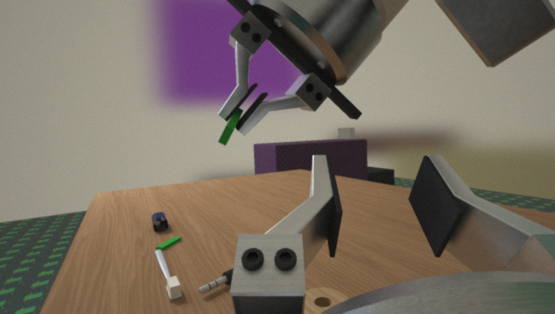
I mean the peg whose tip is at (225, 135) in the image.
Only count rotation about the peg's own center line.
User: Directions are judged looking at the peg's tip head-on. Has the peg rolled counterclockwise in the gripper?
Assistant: yes

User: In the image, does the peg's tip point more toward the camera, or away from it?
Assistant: toward
